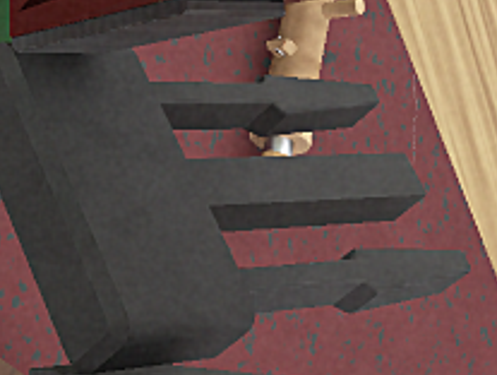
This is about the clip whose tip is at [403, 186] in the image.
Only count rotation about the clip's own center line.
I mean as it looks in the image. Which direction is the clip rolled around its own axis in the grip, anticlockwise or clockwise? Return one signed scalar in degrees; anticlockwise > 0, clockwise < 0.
30

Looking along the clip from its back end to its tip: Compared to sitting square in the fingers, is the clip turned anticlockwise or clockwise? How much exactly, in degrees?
anticlockwise, 30°
